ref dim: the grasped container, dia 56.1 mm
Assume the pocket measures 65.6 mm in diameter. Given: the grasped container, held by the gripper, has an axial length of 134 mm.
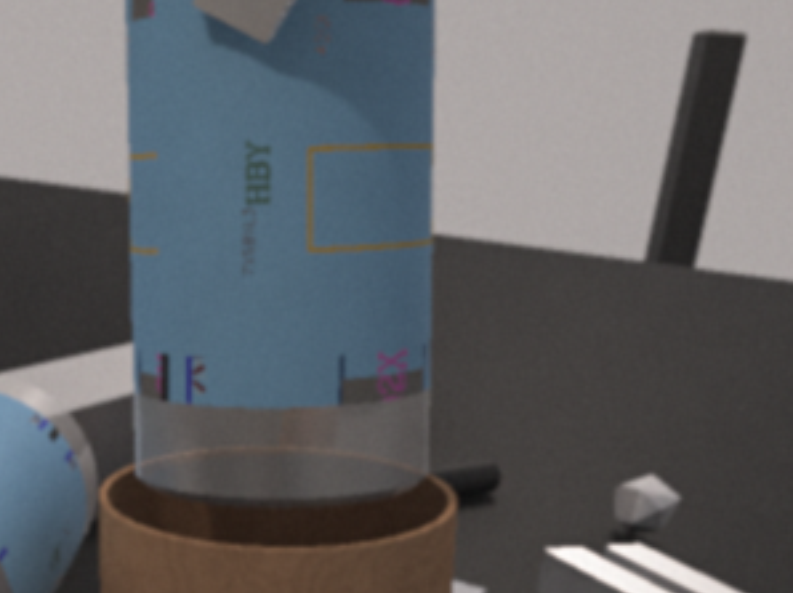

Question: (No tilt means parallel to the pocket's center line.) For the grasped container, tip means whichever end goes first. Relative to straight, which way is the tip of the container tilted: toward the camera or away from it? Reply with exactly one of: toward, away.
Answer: toward
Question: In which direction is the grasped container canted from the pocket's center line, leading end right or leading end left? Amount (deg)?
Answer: Right, 1 degree
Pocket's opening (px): (274, 492)
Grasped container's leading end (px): (279, 478)
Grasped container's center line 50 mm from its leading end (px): (278, 218)
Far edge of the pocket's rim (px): (275, 448)
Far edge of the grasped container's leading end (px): (280, 454)
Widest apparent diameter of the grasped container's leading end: 270 px
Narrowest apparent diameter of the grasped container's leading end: 53 px
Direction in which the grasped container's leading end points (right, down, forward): [0.03, 0.98, 0.19]
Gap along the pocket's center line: 2.5 mm
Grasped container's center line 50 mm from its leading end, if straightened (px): (285, 220)
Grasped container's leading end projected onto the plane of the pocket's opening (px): (279, 490)
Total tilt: 5 degrees
